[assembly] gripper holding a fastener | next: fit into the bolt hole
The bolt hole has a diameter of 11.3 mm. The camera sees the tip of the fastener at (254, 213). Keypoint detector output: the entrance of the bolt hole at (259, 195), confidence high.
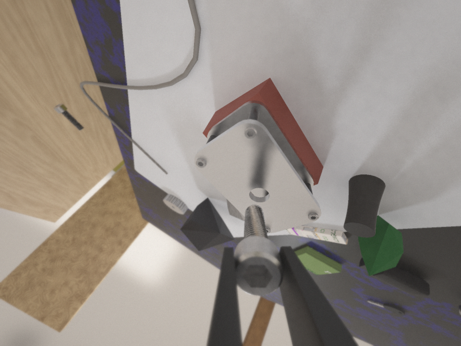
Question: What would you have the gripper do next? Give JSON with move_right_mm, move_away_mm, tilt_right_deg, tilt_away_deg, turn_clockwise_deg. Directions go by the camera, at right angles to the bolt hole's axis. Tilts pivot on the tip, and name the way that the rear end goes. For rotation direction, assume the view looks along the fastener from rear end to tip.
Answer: {"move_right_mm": 1.9, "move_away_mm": -4.1, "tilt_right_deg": -4, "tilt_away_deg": 27, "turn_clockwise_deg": 0}
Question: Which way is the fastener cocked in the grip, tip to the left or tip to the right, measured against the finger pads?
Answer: Right
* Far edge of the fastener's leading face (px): (253, 221)
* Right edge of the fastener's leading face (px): (263, 213)
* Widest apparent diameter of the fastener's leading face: 18 px
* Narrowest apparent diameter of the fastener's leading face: 17 px
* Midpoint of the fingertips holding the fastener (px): (255, 256)
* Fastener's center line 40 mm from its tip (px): (256, 263)
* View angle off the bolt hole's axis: 45 degrees
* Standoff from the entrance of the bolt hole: 9.5 mm
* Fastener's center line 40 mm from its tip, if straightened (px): (246, 296)
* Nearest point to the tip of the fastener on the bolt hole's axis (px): (258, 208)
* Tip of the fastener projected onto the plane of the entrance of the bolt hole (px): (255, 200)
